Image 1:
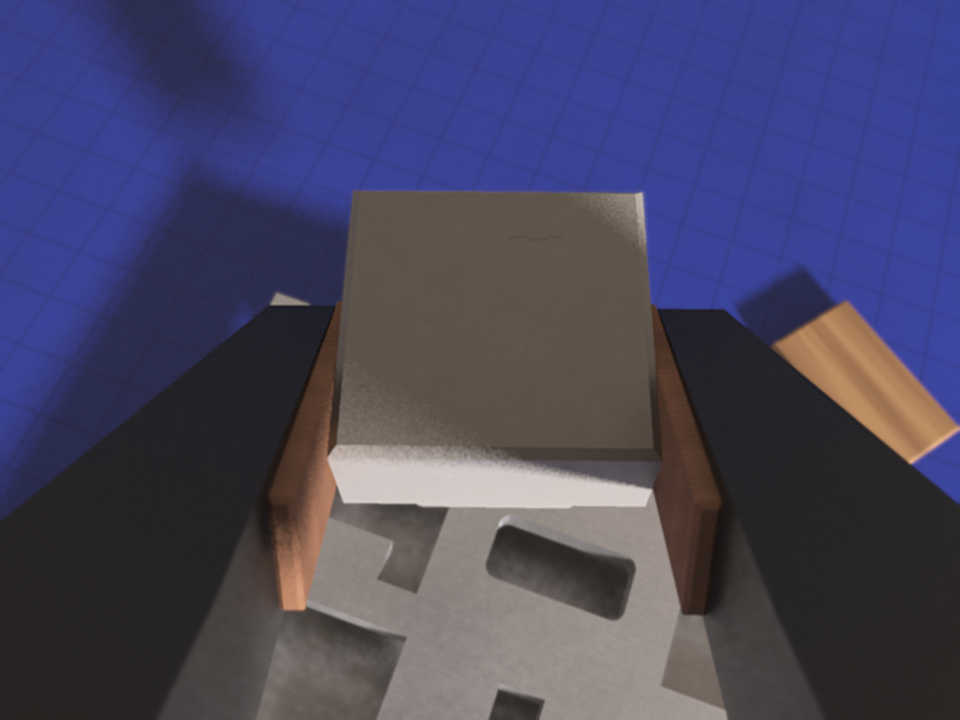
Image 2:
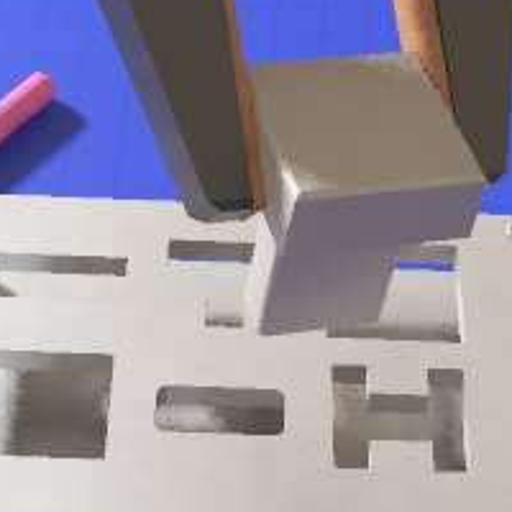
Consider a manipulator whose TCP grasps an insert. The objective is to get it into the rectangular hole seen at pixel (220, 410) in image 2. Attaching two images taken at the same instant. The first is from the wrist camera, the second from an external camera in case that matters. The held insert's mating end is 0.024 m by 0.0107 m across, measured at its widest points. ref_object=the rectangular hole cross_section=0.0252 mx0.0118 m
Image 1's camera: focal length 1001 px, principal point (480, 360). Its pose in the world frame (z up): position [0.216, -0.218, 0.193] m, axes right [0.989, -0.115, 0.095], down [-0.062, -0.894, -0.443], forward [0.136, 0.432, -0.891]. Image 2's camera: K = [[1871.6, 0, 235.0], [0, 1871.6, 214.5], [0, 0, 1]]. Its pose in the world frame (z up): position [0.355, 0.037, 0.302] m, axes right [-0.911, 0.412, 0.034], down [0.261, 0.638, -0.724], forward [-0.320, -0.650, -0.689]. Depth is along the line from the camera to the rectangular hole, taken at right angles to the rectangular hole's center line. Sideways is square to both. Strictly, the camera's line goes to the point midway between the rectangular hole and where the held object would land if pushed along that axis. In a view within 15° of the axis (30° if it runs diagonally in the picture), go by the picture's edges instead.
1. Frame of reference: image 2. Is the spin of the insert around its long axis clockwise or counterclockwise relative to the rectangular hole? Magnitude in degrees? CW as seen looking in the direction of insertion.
18.0° counterclockwise

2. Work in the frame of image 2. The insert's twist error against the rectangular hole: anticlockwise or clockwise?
The twist error is anticlockwise.

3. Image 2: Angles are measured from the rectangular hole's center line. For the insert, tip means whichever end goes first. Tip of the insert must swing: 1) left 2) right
2

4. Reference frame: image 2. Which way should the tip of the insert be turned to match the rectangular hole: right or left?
Right
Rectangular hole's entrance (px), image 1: (561, 566)
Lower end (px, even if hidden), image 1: (494, 475)
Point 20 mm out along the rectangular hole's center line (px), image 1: (582, 533)
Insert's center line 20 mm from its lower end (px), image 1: (494, 418)
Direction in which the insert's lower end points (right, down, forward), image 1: [0.01, 0.47, 0.88]
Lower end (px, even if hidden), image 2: (311, 312)
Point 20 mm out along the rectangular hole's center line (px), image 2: (223, 340)
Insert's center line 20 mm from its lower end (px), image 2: (330, 234)
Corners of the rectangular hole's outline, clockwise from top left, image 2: (157, 384), (285, 389), (285, 436), (154, 430)
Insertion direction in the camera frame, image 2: [-0.03, 0.72, 0.69]
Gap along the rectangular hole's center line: 2.9 cm
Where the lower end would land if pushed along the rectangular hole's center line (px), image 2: (301, 415)
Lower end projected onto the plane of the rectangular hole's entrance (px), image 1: (476, 532)
